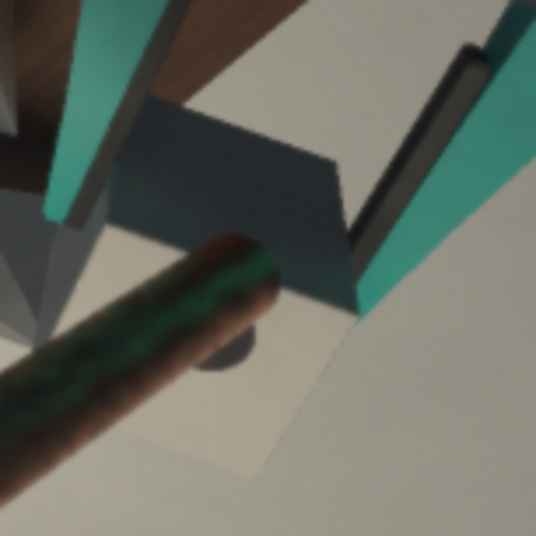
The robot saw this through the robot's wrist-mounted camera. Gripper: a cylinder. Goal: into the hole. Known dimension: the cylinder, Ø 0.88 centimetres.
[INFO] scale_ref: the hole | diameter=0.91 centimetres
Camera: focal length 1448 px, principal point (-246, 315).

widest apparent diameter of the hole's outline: 90 px
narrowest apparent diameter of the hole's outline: 72 px
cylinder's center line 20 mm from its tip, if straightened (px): (242, 394)
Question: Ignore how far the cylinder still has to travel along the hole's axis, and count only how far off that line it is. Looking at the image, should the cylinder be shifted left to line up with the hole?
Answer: Yes
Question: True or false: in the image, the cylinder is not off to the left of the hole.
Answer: True
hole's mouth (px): (210, 336)
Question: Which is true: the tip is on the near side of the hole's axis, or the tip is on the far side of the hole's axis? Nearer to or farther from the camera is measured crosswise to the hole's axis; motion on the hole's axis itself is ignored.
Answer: near side
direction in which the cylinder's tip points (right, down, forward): [0.68, -0.33, 0.66]
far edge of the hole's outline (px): (211, 371)
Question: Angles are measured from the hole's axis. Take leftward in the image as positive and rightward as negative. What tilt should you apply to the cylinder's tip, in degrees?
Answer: 26.4°
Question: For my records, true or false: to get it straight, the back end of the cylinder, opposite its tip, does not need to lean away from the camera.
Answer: False
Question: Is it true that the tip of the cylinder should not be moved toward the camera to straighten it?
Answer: No
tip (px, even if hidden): (239, 275)
